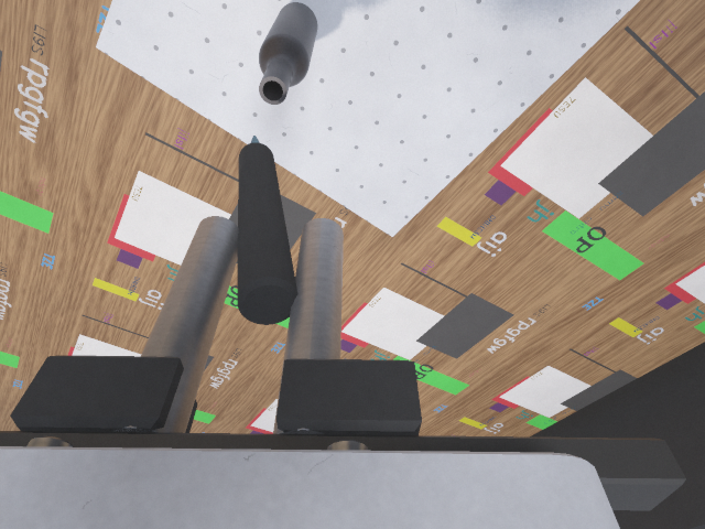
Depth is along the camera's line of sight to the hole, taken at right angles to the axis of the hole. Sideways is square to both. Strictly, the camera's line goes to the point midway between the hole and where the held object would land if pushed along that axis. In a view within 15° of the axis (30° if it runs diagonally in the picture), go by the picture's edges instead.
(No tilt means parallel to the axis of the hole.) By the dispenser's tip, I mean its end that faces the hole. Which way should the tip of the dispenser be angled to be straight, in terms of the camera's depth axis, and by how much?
Toward the camera, 12°

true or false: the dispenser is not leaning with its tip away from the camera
false

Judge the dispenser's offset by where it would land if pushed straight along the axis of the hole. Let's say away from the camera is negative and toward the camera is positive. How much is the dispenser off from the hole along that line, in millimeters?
-7.8 mm

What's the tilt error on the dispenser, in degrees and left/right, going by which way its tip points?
7° left

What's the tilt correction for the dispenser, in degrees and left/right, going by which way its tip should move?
7° right
